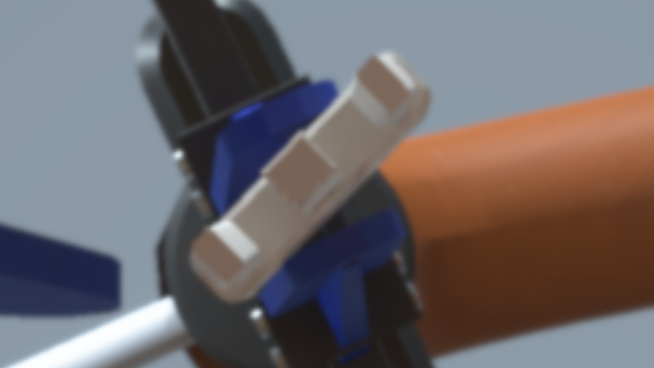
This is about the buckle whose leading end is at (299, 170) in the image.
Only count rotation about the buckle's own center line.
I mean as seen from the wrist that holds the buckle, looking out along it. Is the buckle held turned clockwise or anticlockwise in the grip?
Clockwise
